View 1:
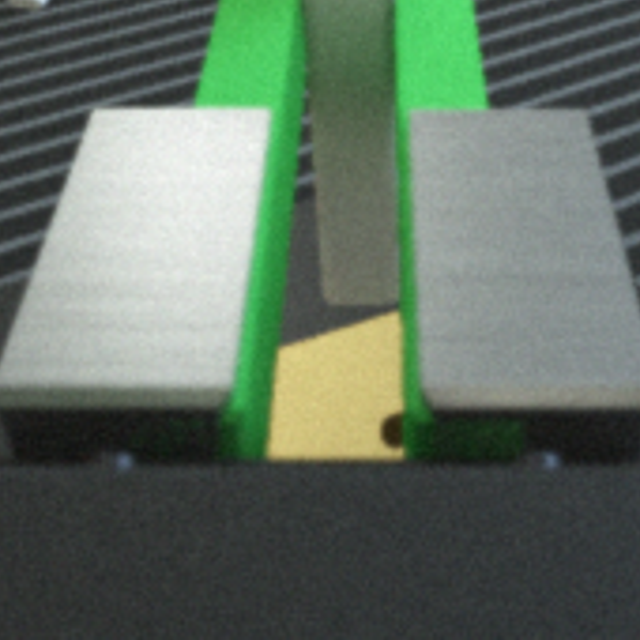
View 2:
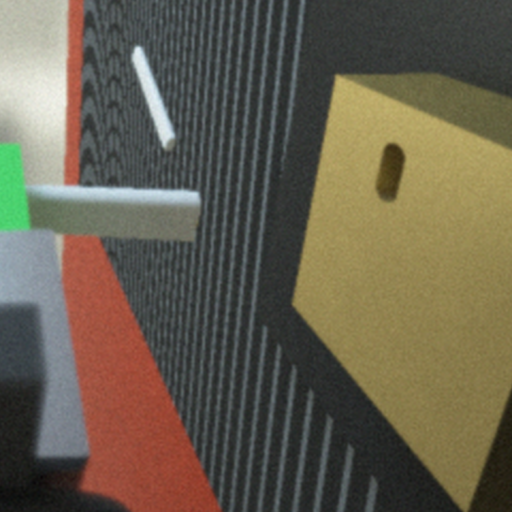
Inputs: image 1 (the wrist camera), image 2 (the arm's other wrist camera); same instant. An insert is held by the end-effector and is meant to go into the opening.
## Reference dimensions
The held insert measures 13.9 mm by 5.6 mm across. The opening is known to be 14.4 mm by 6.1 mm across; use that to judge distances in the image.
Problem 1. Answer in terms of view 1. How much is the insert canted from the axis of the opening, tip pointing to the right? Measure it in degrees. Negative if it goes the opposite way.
2.5

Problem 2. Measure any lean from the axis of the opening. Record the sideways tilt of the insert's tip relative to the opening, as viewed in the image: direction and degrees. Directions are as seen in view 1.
Right, 2.5°

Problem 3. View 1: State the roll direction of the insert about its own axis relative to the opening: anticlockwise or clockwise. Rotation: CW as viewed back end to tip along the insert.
clockwise

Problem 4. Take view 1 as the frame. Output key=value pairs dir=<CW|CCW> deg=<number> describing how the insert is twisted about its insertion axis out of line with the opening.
dir=CW deg=17.7

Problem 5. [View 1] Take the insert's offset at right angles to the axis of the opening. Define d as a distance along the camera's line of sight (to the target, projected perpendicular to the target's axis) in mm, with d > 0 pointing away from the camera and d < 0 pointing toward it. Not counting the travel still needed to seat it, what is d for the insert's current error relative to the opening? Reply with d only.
-3.7

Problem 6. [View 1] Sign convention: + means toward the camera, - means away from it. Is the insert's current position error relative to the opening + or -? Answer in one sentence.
The error is +.

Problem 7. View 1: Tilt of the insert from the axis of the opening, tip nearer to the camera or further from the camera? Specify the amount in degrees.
6.3° nearer
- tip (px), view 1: (363, 291)
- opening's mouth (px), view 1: (415, 424)
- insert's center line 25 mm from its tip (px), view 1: (356, 172)
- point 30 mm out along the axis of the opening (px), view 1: (418, 322)
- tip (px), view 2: (194, 216)
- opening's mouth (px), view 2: (389, 173)
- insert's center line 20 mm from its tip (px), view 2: (105, 212)
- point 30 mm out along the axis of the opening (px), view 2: (257, 175)
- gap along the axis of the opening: 43.4 mm
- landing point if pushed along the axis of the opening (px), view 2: (381, 213)
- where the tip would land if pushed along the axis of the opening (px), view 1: (365, 444)
